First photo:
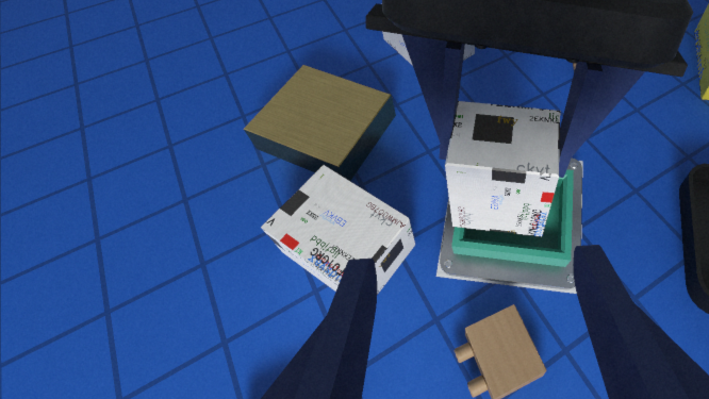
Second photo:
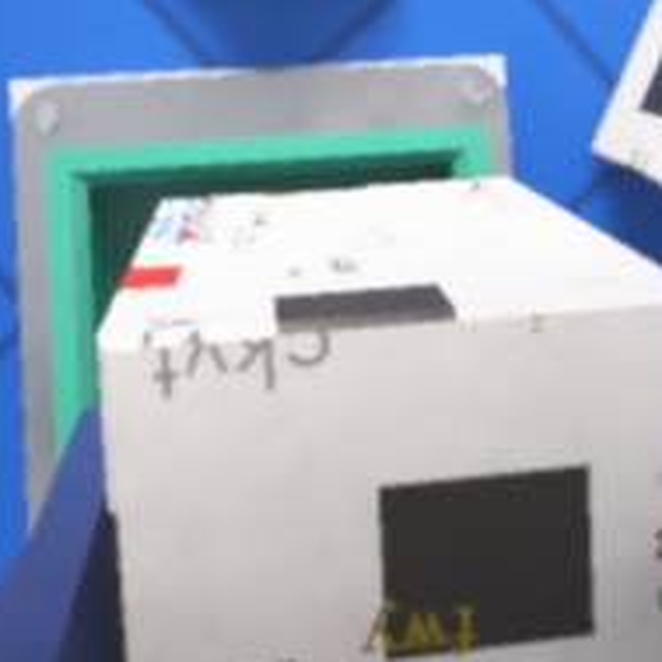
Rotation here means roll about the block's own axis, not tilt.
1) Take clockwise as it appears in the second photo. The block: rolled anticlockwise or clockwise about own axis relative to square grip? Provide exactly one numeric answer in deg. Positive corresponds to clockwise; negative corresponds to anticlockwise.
0
